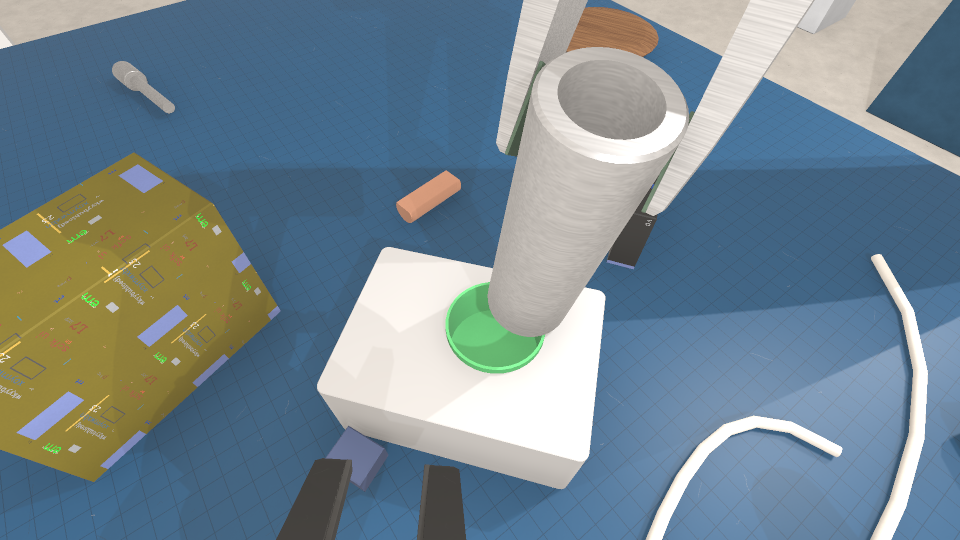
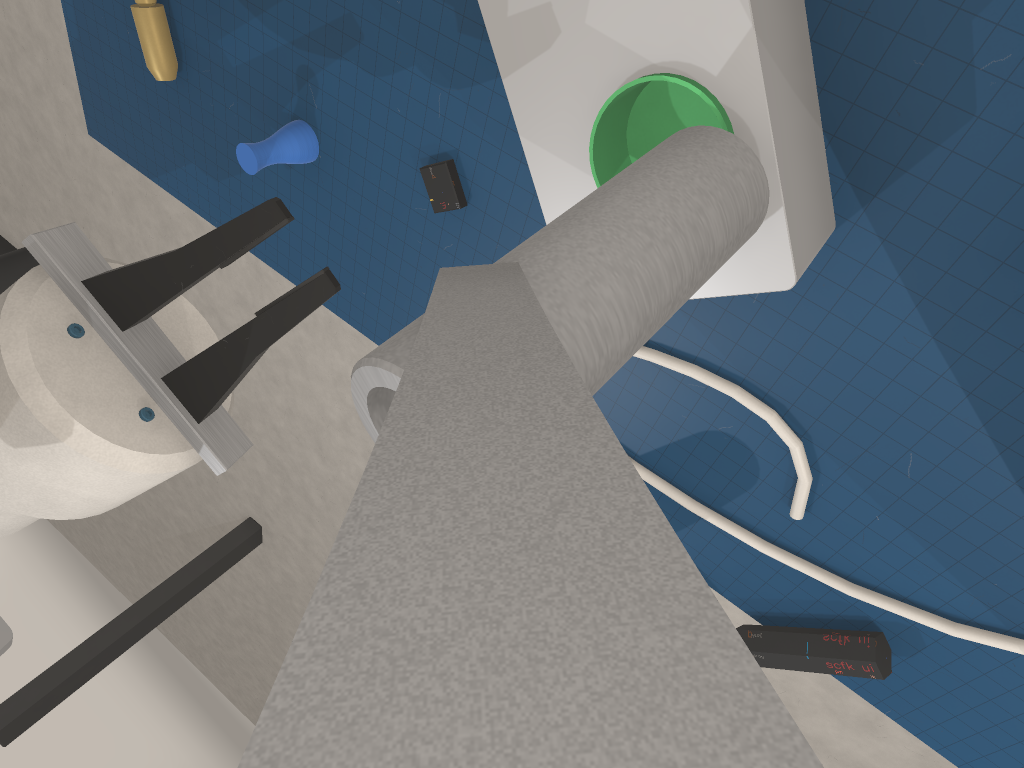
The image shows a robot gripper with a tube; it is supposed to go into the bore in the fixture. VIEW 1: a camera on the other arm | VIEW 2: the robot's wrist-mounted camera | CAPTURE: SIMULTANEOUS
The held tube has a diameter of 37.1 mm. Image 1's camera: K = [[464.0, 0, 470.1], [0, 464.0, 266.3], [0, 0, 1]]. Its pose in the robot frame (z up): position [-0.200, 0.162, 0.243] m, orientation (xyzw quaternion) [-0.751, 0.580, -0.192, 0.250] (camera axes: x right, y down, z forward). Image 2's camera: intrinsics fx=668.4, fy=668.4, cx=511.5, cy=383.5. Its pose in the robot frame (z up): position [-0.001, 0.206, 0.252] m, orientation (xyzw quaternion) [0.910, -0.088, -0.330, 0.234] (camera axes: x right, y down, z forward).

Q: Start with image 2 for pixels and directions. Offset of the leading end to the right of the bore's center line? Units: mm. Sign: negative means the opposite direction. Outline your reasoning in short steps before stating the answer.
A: Leading end at (706, 190), bore at (656, 157)
Gap along the axis ≈ 3.5 mm
Pushed straight in, it lands at (710, 187)
Its miss has a component of 58.2 px right
Scale that way ≈ 3.26 px/mm
Offset = 58.2 / 3.26 = 17.9 mm
Answer: 17.9

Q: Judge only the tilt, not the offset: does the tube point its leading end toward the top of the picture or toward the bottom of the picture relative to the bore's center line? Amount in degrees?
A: up, 8°

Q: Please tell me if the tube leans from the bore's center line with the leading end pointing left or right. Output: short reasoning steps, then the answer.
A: Leading end at (706, 190)
50 mm back along its center line: (609, 273)
If it were straight, that would be at (629, 251)
The difference has a component of 19.4 px left
At about 3.85 px/mm, that's 19.4 / 3.85 = 5.0 mm
Its rear end leans asin(5.0 / 50) = 6° that way, so its leading end points right
Answer: right

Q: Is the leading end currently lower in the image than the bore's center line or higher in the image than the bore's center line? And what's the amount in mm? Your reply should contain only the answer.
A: lower, 5.4 mm
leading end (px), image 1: (527, 298)
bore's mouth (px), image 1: (495, 323)
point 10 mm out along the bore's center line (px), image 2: (641, 166)
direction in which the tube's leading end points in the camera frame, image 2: [0.63, -0.56, 0.53]
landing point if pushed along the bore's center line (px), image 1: (527, 302)

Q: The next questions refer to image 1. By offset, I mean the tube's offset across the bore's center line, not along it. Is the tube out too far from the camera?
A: Yes

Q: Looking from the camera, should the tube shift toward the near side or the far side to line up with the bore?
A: Near side
